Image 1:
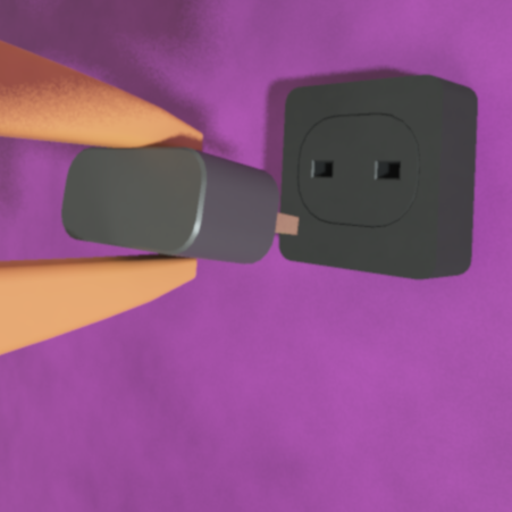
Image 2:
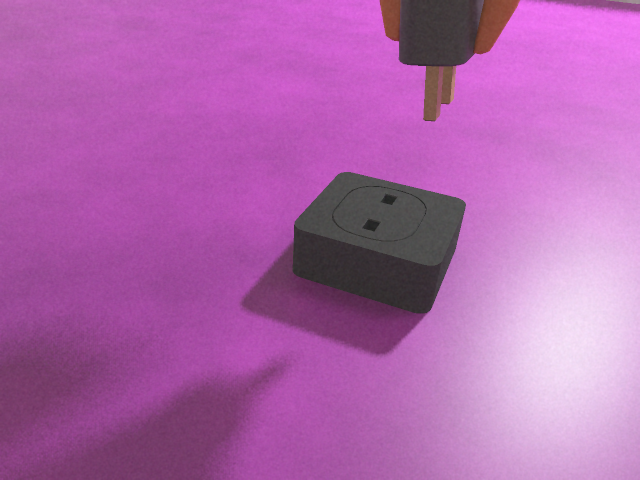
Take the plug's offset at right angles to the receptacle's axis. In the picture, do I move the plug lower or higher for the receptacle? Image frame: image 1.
Move it higher in the picture.
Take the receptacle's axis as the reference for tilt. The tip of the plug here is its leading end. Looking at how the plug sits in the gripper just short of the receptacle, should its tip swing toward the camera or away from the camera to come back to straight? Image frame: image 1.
Its tip should swing 3° toward the camera.
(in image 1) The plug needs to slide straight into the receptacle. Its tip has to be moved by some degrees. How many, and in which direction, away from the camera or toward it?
3 degrees, toward the camera.
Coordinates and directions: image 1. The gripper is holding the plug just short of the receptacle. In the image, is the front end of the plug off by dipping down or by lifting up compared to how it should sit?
down
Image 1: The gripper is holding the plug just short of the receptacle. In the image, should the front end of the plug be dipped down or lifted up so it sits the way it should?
up
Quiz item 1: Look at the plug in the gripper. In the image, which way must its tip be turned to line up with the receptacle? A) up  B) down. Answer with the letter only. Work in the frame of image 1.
A
